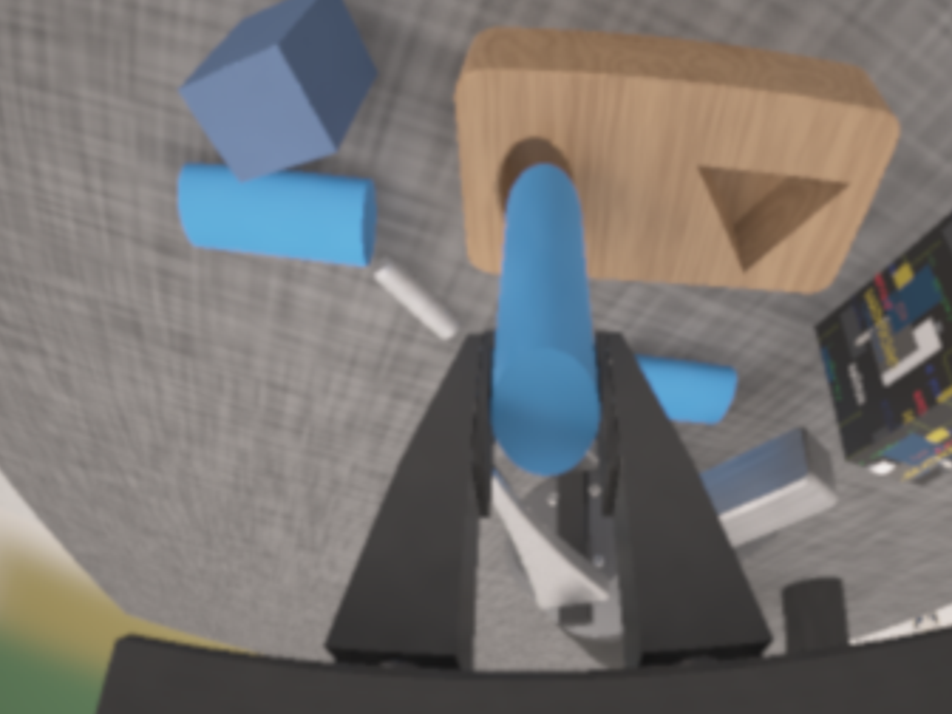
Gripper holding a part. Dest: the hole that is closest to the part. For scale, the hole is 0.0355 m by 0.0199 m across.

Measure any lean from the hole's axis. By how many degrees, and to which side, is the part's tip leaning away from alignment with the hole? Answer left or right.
2 degrees, left
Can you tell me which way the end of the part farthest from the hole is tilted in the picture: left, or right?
Right
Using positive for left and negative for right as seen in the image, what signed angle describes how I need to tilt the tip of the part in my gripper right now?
-2°
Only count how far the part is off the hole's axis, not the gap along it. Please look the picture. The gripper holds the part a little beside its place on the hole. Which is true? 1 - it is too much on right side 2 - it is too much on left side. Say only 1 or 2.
1
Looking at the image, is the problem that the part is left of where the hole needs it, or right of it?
It's right of it.
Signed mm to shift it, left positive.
3.3 mm
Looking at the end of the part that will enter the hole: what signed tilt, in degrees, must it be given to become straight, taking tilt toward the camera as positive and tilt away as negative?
10°
